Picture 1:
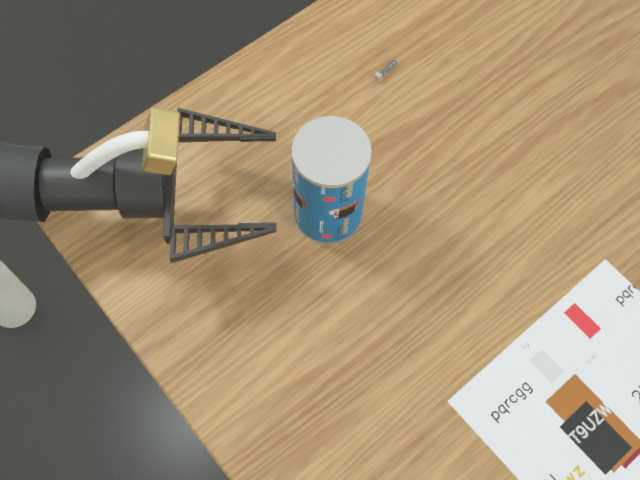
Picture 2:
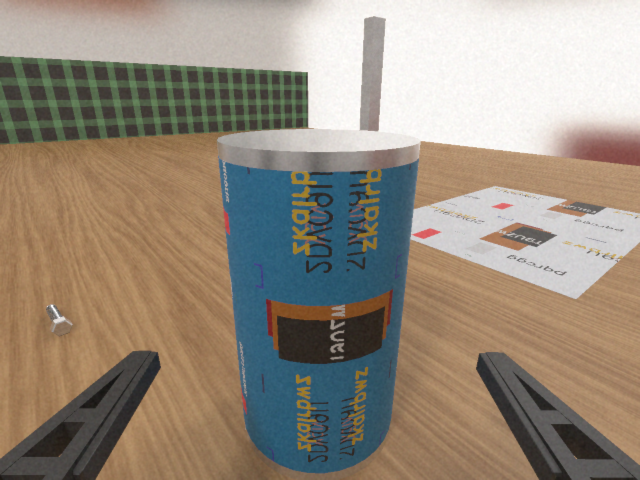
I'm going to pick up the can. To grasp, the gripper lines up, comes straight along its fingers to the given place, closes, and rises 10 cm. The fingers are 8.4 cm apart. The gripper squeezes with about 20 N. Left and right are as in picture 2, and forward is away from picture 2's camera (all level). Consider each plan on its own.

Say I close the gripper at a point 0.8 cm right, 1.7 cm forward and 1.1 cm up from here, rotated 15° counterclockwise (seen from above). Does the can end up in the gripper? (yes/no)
no

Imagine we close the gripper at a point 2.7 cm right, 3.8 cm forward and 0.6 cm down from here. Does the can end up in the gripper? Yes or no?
No

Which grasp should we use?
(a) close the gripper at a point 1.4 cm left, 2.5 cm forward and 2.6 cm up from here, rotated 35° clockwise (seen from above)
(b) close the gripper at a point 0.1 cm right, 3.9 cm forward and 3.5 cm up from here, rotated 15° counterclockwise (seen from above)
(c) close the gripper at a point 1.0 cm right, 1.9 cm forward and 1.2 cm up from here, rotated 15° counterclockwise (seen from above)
(b)
